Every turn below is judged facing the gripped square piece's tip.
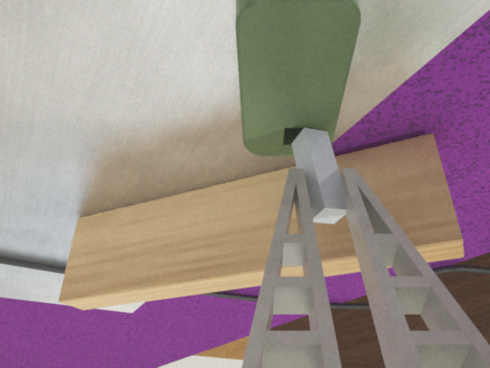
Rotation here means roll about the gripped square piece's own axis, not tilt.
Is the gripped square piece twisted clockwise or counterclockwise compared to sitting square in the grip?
counterclockwise
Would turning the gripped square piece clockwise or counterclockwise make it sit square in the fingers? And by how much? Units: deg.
clockwise, 23°
